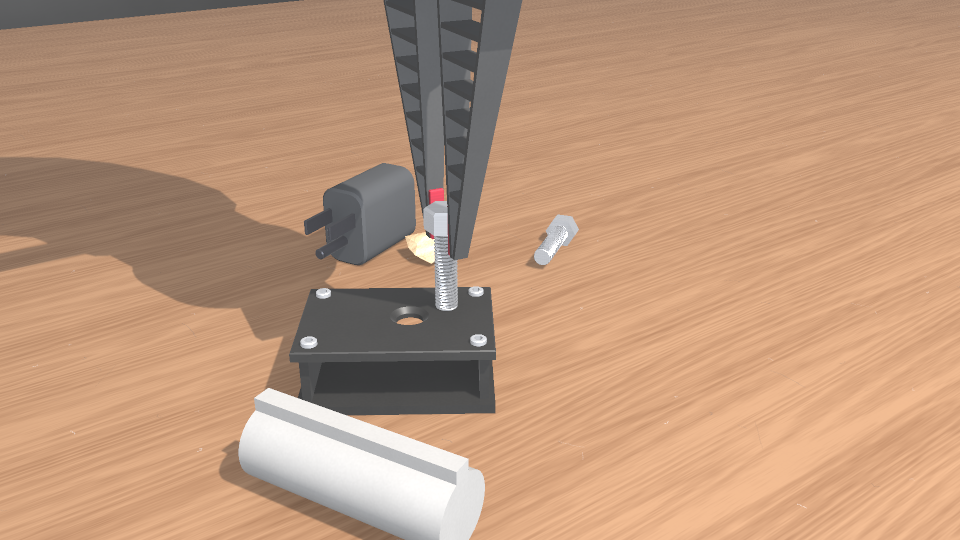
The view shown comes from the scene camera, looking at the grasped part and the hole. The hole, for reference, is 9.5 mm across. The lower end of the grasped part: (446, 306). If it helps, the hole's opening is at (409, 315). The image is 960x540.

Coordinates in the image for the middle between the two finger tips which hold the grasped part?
(446, 245)
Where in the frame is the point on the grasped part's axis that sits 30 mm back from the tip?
(445, 226)
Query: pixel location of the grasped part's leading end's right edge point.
(457, 305)
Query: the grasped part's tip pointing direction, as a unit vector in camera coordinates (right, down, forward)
[0.00, 0.90, 0.43]
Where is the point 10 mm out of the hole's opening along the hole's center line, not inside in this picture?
(408, 289)
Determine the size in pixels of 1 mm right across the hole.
2.9
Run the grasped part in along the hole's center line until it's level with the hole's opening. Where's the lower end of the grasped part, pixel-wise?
(446, 306)
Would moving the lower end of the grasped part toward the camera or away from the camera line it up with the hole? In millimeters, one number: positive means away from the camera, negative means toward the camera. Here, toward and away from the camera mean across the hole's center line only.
-5.8
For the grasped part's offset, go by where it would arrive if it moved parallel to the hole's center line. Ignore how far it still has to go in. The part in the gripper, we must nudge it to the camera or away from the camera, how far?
To the camera, 5.8 mm.
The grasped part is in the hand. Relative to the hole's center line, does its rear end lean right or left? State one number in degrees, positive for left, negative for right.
0
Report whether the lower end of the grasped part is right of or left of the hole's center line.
Right
